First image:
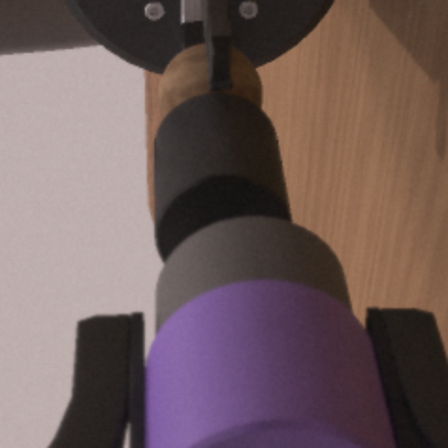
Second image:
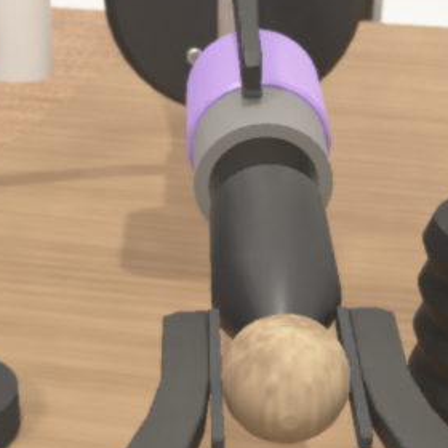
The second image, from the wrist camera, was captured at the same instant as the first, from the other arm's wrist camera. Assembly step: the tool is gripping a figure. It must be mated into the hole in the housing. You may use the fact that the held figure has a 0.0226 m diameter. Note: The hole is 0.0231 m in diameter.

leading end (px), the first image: [224, 236]
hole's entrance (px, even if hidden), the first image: [251, 297]
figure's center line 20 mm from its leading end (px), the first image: [218, 173]
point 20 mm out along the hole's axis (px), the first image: [242, 226]
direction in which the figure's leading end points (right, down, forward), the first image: [0.04, 0.58, -0.81]
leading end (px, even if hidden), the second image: [267, 214]
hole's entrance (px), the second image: [263, 186]
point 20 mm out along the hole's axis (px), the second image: [269, 238]
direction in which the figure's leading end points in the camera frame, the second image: [-0.01, -0.58, 0.82]
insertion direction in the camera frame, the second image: [-0.02, -0.58, 0.81]
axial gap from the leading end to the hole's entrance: 16.5 mm
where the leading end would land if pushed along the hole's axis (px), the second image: [262, 172]
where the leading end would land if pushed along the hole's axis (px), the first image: [229, 296]

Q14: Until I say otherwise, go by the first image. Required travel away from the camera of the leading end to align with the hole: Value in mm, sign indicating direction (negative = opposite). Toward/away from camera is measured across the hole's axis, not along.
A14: 0.7

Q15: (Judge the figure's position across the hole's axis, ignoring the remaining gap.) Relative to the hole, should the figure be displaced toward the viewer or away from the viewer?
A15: Away from the viewer
